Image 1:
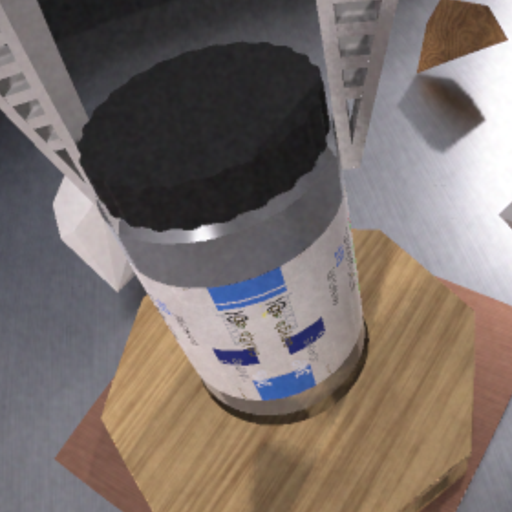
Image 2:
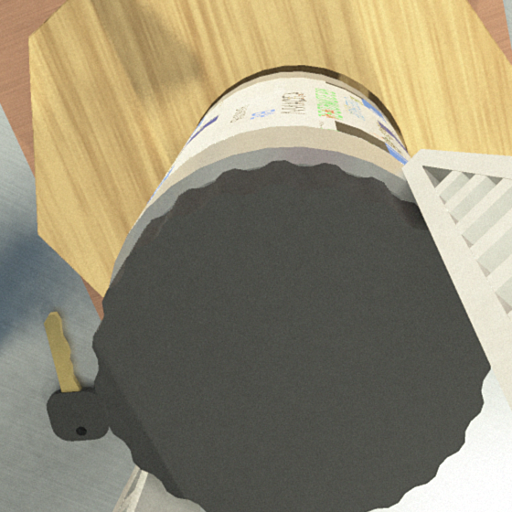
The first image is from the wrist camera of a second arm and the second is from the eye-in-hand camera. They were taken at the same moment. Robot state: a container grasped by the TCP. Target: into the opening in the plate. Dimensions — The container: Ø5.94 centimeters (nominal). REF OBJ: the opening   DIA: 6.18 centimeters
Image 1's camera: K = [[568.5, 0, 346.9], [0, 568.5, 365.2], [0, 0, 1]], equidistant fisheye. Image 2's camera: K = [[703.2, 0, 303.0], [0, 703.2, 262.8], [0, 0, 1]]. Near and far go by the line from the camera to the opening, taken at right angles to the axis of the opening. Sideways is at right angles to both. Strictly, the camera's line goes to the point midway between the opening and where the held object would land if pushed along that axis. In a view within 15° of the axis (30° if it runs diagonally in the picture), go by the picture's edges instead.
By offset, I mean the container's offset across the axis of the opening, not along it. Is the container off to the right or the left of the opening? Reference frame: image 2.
It's off to the left.

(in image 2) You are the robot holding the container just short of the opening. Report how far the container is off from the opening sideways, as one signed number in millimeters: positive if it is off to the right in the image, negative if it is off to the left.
-0.7 mm
